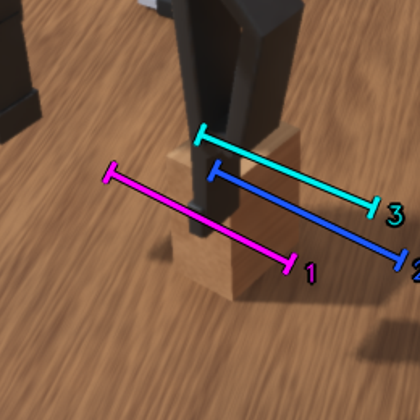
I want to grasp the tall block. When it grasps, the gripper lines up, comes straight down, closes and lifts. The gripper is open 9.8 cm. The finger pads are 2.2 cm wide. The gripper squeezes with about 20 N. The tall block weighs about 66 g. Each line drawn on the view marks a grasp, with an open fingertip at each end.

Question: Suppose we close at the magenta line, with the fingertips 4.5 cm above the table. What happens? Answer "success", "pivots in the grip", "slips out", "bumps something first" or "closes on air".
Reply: success
